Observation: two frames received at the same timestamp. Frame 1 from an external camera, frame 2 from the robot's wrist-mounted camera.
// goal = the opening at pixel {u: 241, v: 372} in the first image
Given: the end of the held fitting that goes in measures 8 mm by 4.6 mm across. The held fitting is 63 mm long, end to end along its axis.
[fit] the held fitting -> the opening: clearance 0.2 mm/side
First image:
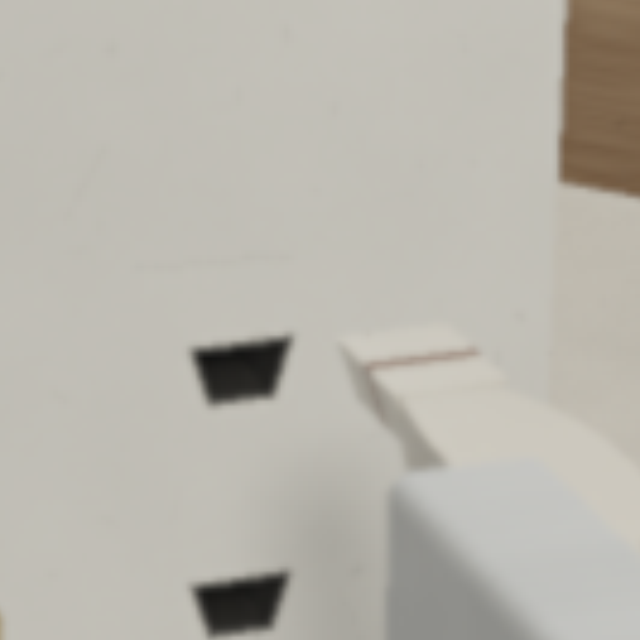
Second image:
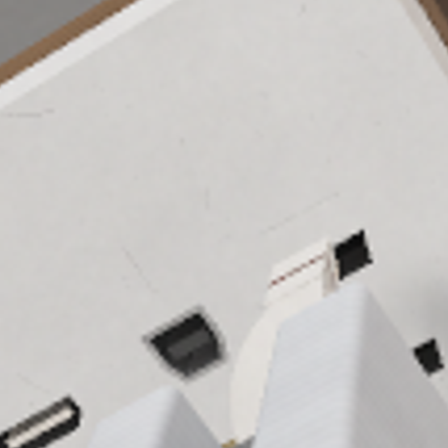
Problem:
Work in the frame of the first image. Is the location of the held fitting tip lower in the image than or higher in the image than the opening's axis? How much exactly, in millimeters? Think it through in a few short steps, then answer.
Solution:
Tip at [390, 360], opening at [241, 372]
Gap along the axis ≈ 24.7 mm
Pushed straight in, it lands at [268, 237]
Its miss has a component of 131.3 px toward the top of the picture
Scale that way ≈ 12.51 px/mm
Offset = 131.3 / 12.51 = 10.5 mm
Final answer: 10.5 mm higher
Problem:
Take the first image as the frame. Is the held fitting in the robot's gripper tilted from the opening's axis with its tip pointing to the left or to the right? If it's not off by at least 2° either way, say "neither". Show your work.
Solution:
Tip at [390, 360]
10 mm back along its center line: [443, 412]
If it were straight, that would be at [446, 416]
The difference has a component of 2.9 px to the left
At about 14.21 px/mm, that's 2.9 / 14.21 = 0.2 mm
Its rear end leans asin(0.2 / 10) = 1° that way, so its tip points to the right
Final answer: neither
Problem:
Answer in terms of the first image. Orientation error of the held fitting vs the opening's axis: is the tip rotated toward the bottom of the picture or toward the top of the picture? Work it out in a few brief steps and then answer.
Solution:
Tip at [390, 360]
10 mm back along its center line: [443, 412]
If it were straight, that would be at [446, 416]
The difference has a component of 4.5 px toward the top of the picture
At about 13.9 px/mm, that's 4.5 / 13.9 = 0.3 mm
Its rear end leans asin(0.3 / 10) = 2° that way, so its tip points toward the bottom of the picture
Final answer: Down
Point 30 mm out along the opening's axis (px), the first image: [388, 535]
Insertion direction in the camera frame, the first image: [-0.33, -0.42, 0.85]
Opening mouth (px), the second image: [346, 257]
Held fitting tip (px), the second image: [311, 265]
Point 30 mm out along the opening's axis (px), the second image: [342, 358]
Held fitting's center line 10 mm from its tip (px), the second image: [304, 299]
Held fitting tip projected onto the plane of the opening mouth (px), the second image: [318, 191]
